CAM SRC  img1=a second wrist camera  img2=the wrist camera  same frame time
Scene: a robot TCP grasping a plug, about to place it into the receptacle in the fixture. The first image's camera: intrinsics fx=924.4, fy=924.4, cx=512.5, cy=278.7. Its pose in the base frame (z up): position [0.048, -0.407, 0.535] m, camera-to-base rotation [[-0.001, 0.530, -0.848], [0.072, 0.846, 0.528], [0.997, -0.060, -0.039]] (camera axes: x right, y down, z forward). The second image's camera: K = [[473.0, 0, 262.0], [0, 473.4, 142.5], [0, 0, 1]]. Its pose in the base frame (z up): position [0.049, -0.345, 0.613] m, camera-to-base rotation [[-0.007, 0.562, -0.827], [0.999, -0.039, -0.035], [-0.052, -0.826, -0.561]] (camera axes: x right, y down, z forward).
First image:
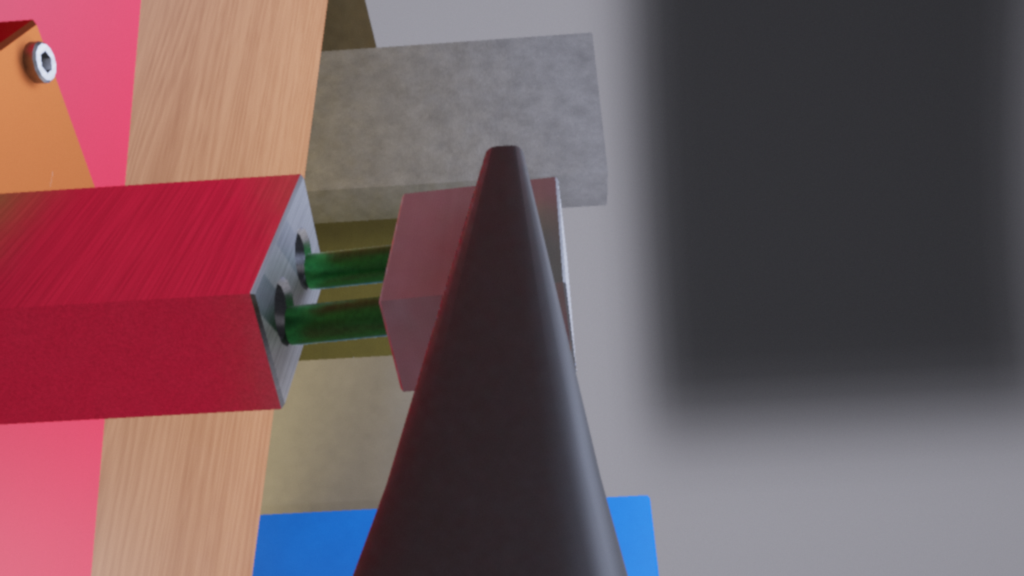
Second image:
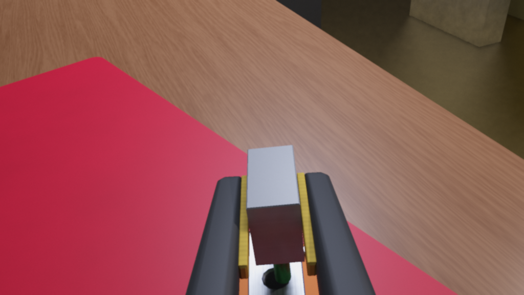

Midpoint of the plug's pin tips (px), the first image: (300, 297)
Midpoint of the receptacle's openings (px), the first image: (294, 283)
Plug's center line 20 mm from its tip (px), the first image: (458, 281)
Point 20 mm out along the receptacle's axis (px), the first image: (454, 274)
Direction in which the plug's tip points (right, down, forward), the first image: [-0.99, 0.10, 0.07]
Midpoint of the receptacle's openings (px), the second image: (275, 262)
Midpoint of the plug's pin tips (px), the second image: (282, 261)
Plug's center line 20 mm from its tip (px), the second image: (276, 212)
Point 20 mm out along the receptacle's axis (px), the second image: (272, 213)
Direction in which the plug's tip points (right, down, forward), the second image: [0.11, 0.82, 0.56]
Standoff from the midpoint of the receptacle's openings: 0.3 mm
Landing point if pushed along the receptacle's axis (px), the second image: (282, 261)
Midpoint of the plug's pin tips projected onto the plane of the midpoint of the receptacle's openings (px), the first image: (298, 297)
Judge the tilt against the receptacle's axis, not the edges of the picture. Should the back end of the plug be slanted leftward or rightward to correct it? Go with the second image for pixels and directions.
It should be slanted rightward.
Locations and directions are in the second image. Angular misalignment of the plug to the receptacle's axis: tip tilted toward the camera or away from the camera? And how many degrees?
0 deg
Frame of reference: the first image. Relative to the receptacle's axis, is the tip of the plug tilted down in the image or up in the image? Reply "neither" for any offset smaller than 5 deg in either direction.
neither
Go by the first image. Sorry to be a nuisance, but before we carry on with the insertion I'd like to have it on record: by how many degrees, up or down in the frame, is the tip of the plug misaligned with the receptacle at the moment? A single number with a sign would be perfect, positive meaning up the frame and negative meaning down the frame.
-3°
